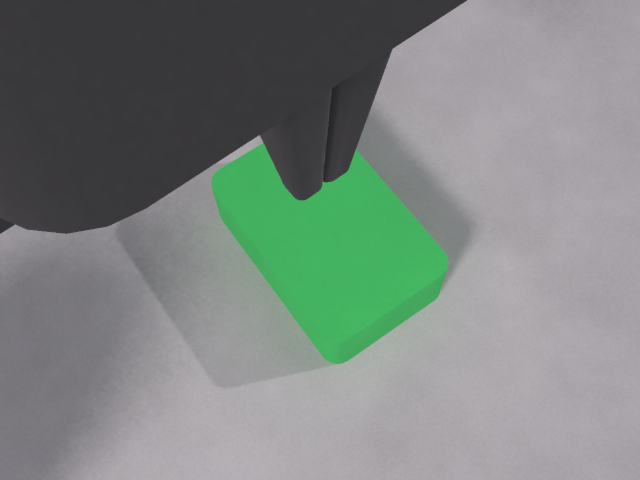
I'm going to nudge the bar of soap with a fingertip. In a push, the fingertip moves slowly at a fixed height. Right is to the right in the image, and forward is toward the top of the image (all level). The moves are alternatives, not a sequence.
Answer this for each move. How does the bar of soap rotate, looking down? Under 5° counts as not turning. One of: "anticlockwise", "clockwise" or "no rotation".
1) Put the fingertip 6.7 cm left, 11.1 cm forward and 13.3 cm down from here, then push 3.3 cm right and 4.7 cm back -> anticlockwise
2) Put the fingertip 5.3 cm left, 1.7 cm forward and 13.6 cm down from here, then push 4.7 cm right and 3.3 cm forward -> no rotation
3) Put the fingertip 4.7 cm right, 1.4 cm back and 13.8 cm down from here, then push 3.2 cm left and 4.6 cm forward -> no rotation
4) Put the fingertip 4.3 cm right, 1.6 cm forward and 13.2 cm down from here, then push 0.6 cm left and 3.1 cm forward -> anticlockwise
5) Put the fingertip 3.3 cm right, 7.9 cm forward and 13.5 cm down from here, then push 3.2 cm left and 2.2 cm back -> no rotation
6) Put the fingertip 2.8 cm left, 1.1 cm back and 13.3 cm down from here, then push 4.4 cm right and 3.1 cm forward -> anticlockwise
